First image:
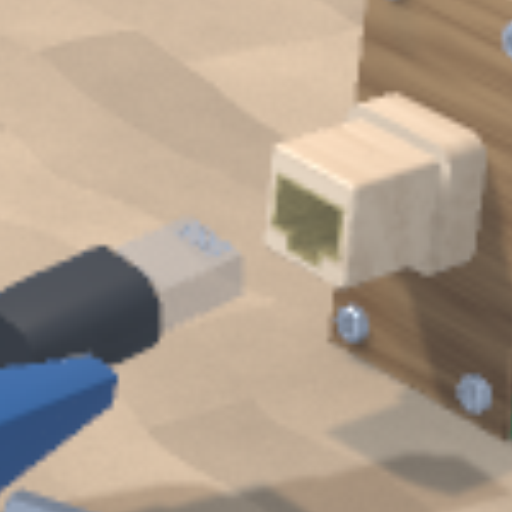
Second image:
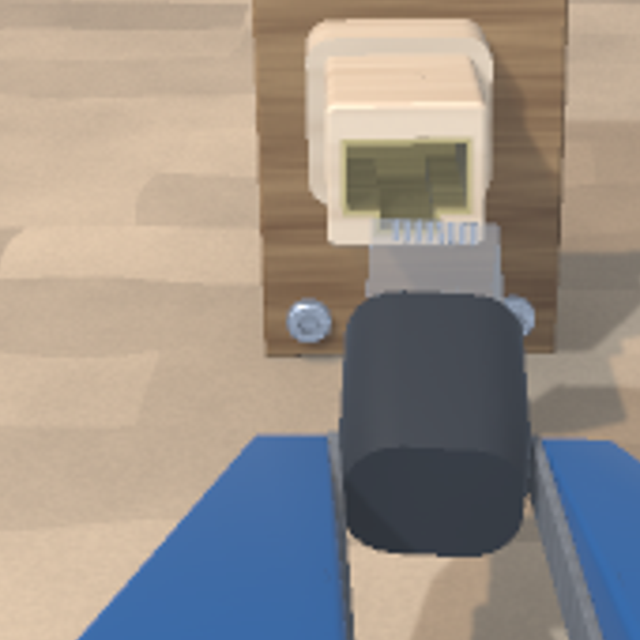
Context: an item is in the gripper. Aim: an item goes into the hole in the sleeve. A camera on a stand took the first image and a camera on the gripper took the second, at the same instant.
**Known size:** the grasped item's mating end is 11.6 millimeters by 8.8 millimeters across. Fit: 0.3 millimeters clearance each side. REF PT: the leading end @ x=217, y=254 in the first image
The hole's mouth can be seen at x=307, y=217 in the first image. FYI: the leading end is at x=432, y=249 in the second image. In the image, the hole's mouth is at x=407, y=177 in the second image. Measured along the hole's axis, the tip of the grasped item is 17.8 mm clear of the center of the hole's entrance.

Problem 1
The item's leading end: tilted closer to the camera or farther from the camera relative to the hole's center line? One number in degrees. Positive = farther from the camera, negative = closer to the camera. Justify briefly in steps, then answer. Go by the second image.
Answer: If it were straight, the item would be seen about 25° from end-on
It's seen about 33° from end-on
Its tail end leans 33 - 25 = 8° farther from the camera, so its leading end points closer to the camera
Answer: -8

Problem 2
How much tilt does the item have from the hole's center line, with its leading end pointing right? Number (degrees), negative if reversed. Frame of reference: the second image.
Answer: 4

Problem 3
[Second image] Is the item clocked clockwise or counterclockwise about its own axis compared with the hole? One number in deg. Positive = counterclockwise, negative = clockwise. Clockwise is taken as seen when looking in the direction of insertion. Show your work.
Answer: Across its leading end, its midline runs from x=369, y=246 to x=494, y=252
Matched to the hole, that would run from x=369, y=248 to x=495, y=250
So it's rolled about 3° clockwise
Answer: -3

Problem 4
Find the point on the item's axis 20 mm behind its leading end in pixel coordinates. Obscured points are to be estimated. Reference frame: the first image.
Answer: x=97, y=309

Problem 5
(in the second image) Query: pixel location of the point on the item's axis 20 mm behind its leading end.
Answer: x=433, y=382

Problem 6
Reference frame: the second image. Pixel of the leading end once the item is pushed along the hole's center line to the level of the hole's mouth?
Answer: x=421, y=177

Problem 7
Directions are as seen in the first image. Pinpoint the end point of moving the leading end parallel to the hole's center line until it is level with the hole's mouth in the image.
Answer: x=315, y=221
